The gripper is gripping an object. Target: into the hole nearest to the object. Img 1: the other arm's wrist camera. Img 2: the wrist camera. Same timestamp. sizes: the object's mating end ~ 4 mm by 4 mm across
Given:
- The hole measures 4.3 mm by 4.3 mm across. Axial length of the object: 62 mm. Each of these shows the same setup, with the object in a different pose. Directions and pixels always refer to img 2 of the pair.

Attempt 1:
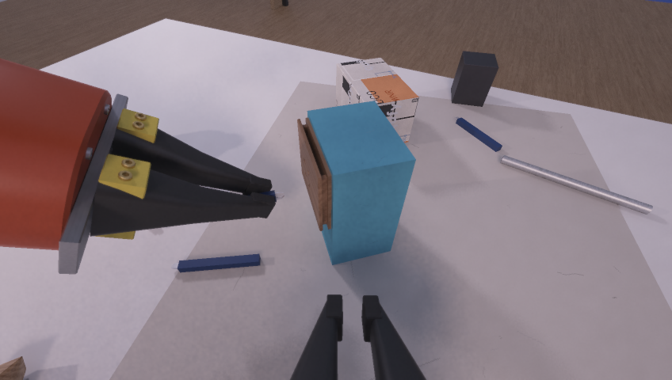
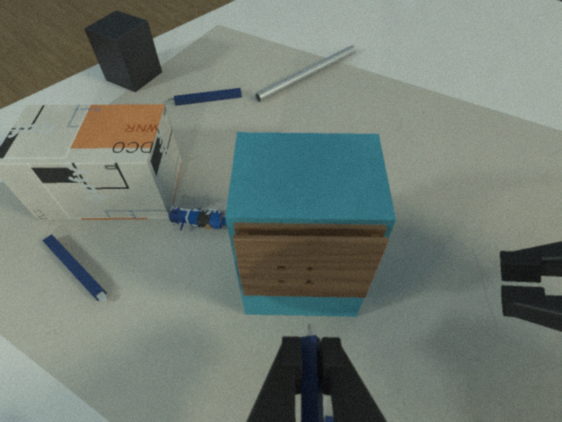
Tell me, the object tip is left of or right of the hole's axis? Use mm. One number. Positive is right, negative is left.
0.3

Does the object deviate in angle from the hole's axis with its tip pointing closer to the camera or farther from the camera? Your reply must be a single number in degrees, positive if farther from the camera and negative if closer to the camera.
-0.3

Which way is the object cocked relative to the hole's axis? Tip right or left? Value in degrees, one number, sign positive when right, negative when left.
0.1

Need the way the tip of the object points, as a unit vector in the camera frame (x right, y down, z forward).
[0.02, -0.80, 0.60]

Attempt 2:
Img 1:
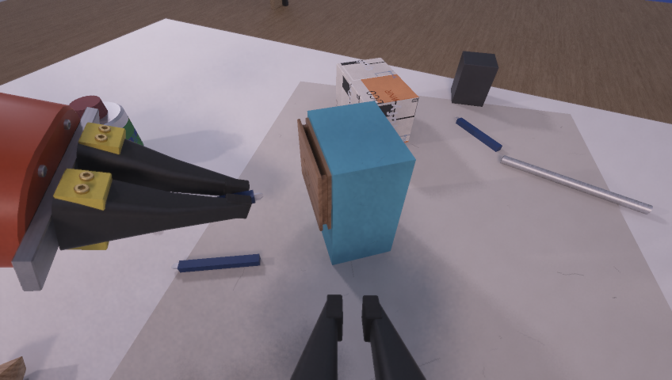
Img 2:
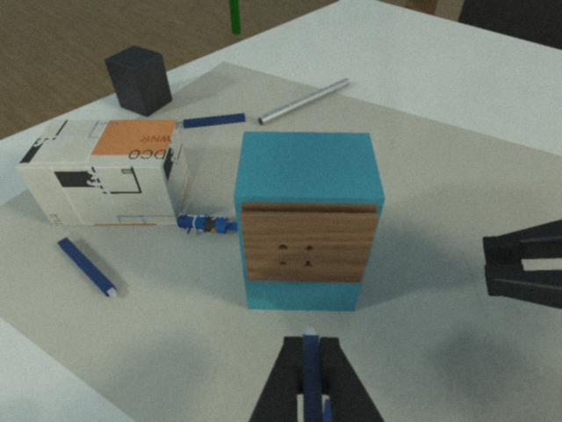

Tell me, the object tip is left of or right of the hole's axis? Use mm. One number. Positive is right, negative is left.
0.0

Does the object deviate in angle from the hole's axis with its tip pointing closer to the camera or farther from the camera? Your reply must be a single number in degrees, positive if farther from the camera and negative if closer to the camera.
0.0

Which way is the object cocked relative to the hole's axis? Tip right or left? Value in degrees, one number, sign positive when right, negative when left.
0.0

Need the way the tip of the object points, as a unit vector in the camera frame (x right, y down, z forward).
[0.02, -0.72, 0.69]

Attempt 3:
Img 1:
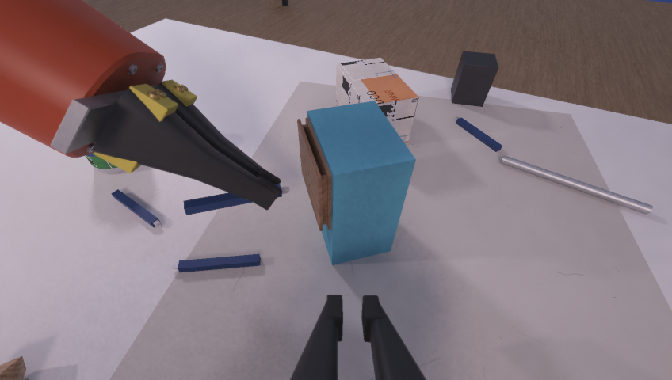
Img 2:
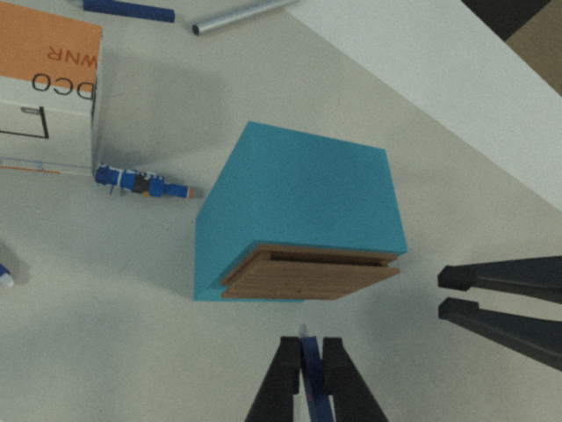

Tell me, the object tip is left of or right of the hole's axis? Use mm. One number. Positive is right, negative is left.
0.5

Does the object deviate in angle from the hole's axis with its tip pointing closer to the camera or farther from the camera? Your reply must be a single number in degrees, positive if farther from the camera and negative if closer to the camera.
2.4

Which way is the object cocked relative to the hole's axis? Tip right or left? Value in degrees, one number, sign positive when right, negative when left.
-6.2

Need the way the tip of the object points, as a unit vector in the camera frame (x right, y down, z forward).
[-0.18, -0.87, 0.45]
